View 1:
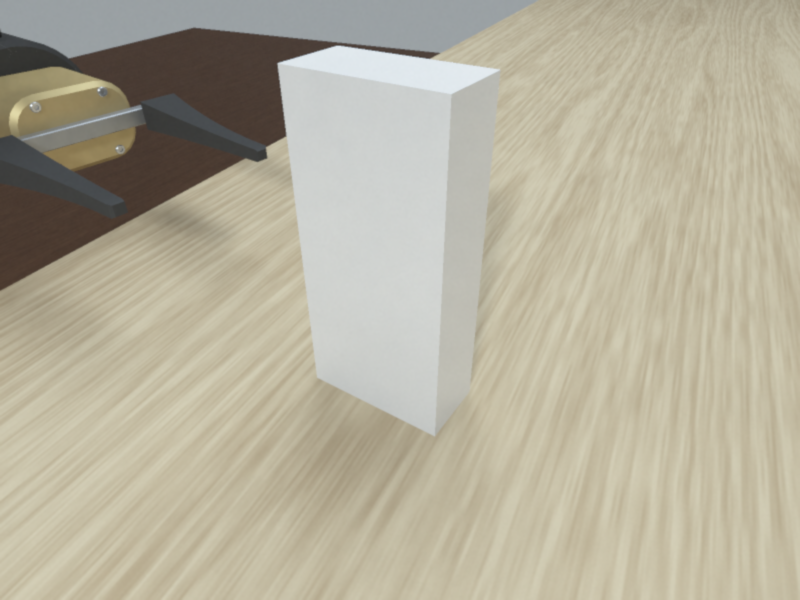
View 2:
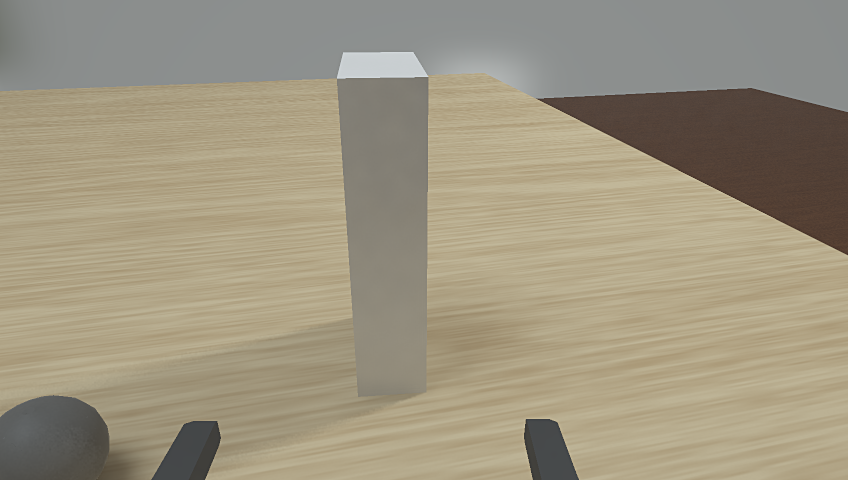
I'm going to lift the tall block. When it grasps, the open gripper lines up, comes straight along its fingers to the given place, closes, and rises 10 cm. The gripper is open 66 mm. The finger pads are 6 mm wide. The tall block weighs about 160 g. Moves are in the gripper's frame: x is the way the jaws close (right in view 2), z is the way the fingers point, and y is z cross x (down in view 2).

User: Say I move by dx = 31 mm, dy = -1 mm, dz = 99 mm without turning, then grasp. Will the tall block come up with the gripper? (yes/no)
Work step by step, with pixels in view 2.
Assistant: Open fingertips: (385, 227) and (558, 227)
Their height above the table: 62 mm
Way in: a finger hits the tall block at (366, 249).
Answer: no
